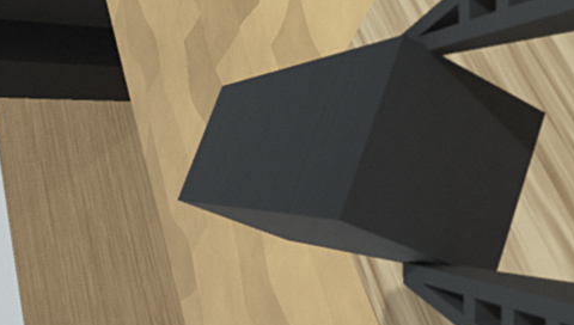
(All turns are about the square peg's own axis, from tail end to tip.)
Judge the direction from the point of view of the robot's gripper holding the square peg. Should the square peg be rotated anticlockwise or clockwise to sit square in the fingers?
Anticlockwise

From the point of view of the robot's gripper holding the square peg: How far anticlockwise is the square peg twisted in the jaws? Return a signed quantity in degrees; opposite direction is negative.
-23
